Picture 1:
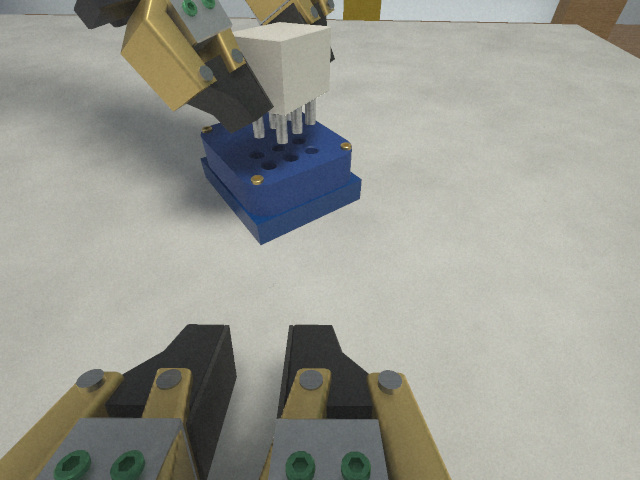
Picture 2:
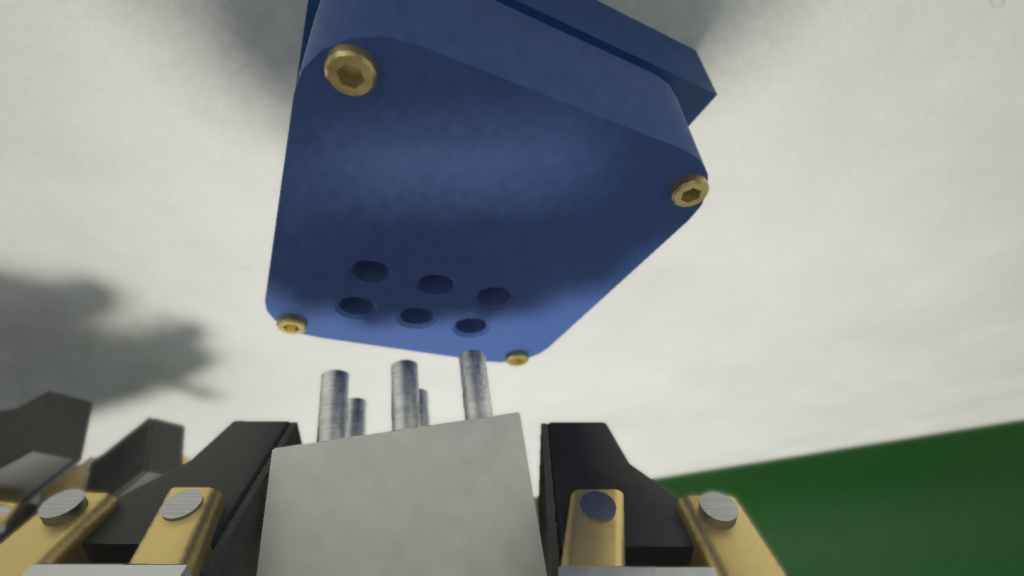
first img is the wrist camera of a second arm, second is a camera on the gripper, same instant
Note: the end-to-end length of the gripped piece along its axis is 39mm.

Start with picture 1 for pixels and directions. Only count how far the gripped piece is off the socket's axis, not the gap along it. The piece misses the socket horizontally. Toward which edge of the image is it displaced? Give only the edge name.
right
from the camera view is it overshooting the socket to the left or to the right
to the right
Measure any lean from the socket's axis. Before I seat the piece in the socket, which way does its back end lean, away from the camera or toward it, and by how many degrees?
Away from the camera, by 4 degrees.
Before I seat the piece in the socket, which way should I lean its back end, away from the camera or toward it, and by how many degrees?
Toward the camera, by 4 degrees.
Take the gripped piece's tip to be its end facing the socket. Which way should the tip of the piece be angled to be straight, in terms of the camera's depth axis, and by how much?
Away from the camera, 4°
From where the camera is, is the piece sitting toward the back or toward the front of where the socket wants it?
front
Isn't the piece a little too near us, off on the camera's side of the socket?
Yes
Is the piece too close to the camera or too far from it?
Too close
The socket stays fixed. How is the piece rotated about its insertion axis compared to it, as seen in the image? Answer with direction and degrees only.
counterclockwise 27 degrees
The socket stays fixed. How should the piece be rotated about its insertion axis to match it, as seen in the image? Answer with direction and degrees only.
clockwise 27 degrees
